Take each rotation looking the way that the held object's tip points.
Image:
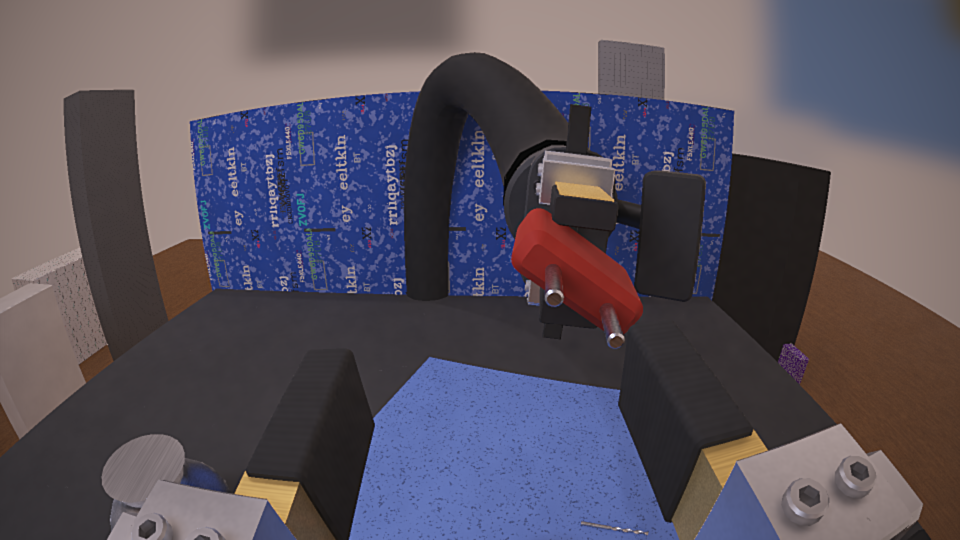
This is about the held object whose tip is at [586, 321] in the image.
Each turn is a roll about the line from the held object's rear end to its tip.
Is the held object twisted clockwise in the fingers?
No
